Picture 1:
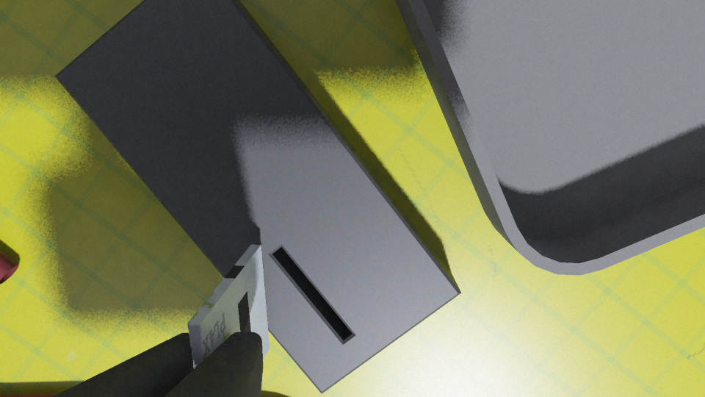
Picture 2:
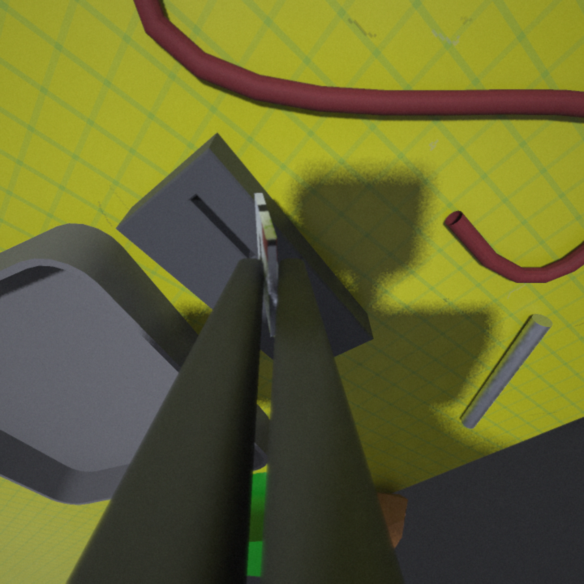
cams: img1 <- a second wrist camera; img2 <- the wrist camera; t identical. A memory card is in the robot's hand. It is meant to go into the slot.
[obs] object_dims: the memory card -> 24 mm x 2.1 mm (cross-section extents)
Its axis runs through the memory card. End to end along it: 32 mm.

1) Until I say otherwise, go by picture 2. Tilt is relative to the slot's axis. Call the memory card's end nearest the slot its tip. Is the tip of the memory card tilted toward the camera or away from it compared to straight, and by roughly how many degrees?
Away from the camera, 10°
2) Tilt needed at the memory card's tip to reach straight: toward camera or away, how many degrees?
Toward, 10°
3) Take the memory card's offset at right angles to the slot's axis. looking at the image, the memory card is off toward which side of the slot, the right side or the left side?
the right side
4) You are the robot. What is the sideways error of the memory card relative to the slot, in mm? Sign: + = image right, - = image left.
+10.4 mm
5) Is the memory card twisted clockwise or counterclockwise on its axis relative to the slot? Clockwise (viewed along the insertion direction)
clockwise
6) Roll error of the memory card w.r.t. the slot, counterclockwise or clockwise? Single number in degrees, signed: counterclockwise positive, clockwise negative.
-37
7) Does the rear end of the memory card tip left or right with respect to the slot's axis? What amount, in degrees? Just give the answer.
6° right
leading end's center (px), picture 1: [260, 297]
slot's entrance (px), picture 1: [312, 295]
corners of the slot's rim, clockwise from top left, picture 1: [271, 254], [281, 247], [352, 334], [343, 341]
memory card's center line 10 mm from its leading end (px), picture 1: [245, 321]
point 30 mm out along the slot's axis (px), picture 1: [299, 355]
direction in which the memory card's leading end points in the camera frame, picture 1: [0.16, -0.32, 0.94]
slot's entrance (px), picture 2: [224, 230]
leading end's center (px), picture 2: [260, 234]
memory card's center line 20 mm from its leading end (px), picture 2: [267, 266]
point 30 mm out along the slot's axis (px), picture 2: [205, 297]
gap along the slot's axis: 2.0 mm
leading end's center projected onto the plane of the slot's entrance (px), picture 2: [261, 231]
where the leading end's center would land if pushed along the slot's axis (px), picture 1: [262, 294]
